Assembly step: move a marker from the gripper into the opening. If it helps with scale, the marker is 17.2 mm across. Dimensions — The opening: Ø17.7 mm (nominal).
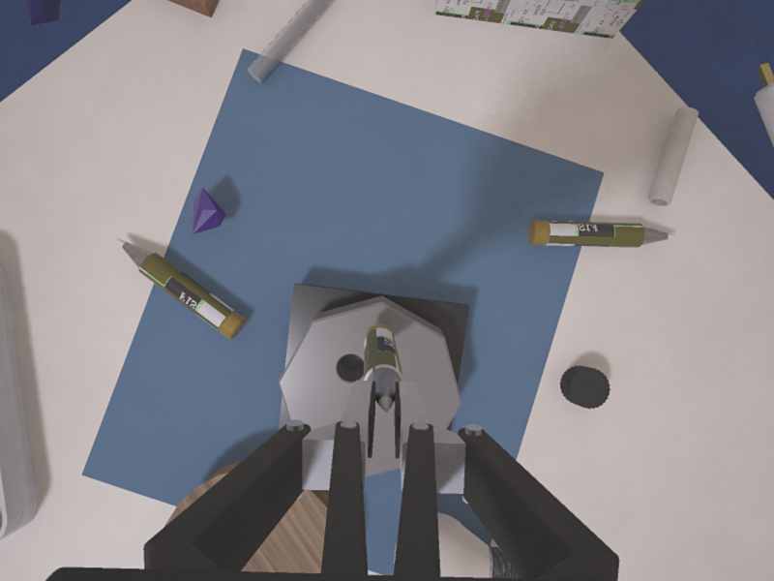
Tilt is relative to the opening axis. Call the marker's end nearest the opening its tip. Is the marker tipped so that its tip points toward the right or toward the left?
Its tip points toward the left.

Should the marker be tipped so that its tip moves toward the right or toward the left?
Its tip should move toward the right.

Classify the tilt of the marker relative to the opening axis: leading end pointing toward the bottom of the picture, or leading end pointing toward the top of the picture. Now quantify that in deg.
Up, 1 degree

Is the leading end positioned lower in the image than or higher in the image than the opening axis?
Higher
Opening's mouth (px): [350, 368]
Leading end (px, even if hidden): [379, 338]
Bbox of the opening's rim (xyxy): [336, 354, 365, 382]
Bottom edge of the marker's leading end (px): [379, 350]
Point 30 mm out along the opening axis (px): [347, 384]
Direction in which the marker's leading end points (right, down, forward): [-0.04, -0.15, 0.99]
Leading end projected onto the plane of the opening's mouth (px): [379, 331]
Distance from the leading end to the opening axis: 29 mm
